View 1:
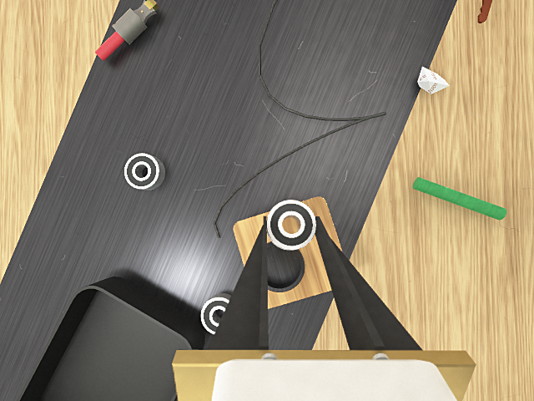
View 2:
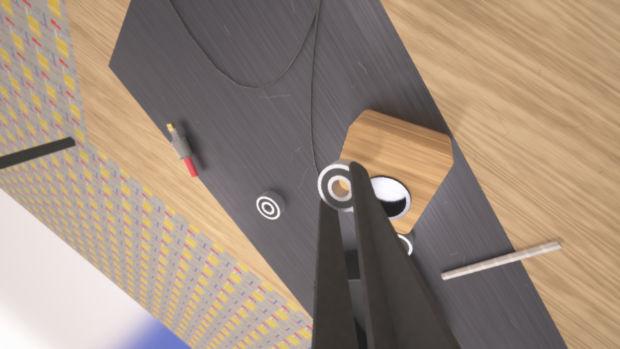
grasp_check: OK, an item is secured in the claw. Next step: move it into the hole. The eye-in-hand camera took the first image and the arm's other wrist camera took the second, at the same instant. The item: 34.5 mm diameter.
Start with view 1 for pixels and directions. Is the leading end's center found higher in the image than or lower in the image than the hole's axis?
Higher
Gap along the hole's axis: 23 mm
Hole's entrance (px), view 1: (278, 266)
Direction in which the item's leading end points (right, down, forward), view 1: [-0.01, 0.19, 0.98]

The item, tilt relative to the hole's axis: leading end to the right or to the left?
Left
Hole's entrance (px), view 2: (383, 199)

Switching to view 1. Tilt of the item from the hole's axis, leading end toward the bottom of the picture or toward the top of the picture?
Down

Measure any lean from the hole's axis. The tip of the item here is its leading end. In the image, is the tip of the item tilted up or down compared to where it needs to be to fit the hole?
down
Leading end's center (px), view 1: (289, 226)

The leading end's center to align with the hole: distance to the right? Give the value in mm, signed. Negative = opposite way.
-9

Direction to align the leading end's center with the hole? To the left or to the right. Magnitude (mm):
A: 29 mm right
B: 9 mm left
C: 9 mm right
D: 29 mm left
B
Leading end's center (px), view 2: (347, 181)
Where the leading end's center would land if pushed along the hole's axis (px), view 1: (289, 224)
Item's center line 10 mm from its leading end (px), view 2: (342, 186)
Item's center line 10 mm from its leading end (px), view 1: (291, 224)
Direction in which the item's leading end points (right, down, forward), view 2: [0.49, -0.31, 0.81]
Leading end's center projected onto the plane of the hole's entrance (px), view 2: (355, 167)
